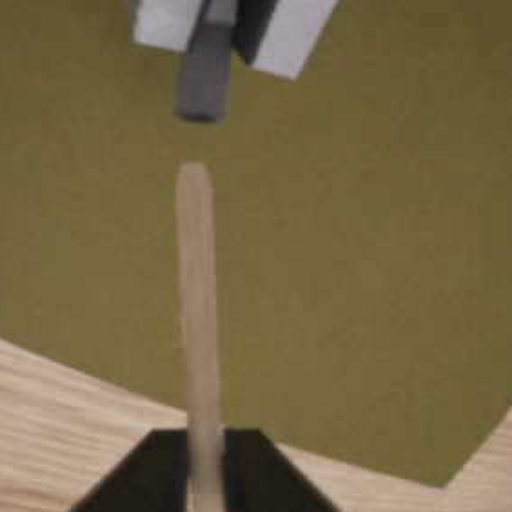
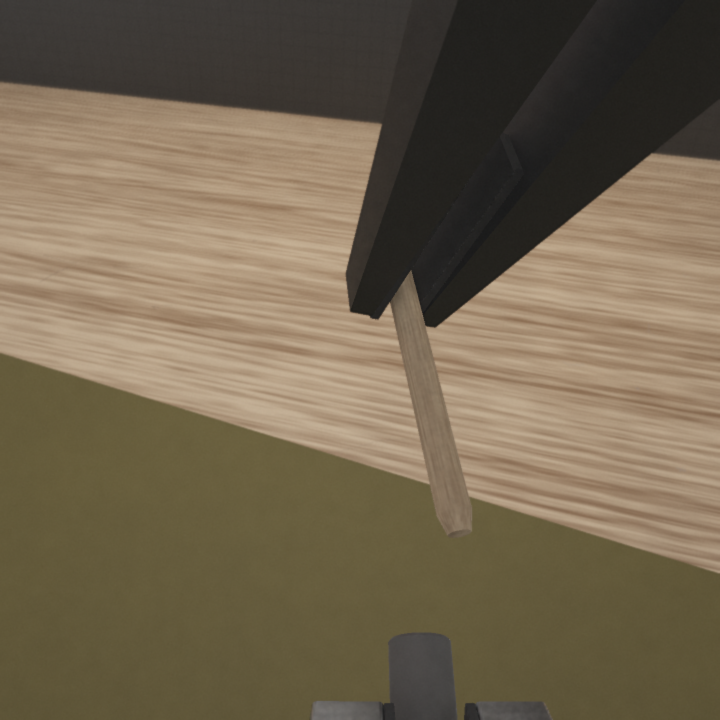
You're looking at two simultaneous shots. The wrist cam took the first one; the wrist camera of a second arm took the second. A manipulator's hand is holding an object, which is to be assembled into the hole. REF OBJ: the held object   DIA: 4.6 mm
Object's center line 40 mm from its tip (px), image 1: (205, 454)
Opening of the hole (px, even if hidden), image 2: (419, 639)
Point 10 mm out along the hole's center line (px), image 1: (191, 179)
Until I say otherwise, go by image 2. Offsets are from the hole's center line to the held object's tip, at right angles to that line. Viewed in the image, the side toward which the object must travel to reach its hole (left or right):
Left
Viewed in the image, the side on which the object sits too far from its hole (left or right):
Right
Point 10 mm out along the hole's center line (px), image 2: (414, 563)
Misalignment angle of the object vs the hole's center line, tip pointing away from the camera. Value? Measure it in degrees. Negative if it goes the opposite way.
+4
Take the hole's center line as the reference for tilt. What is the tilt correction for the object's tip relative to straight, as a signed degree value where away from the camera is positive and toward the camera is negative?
-4°
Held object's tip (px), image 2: (459, 533)
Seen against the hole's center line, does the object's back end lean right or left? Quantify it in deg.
Left, 7 degrees
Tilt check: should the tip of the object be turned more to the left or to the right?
left
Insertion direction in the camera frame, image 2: [0.00, 0.80, -0.60]
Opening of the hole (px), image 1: (198, 118)
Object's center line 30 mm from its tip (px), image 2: (414, 342)
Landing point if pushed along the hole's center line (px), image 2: (467, 614)
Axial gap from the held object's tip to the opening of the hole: 10 mm
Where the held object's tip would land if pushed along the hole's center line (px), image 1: (200, 95)
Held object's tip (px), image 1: (192, 164)
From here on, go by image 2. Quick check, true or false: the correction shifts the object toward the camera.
False
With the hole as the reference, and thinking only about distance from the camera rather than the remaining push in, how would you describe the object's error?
Closer to the camera than the target
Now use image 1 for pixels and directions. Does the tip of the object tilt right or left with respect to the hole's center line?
Left
